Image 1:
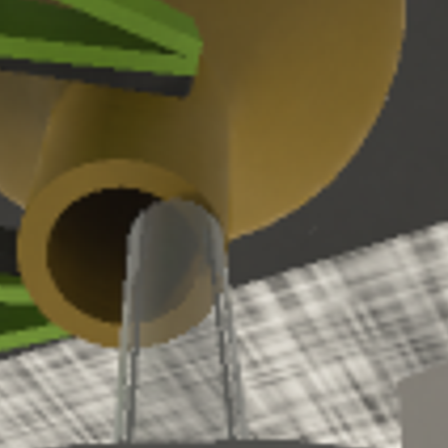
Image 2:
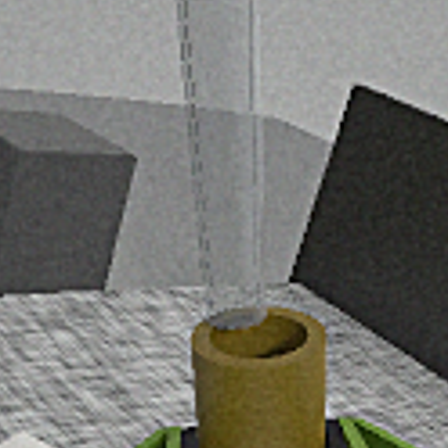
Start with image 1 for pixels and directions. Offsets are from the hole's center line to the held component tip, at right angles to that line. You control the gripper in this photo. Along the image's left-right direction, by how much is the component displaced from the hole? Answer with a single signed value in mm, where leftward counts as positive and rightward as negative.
-3.8 mm

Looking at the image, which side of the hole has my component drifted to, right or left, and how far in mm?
Right, 3.8 mm

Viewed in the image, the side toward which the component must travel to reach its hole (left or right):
Left

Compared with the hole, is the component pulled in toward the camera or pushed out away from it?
Pulled in

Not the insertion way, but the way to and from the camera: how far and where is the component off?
2.1 mm too close to the camera

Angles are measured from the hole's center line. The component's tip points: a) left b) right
a
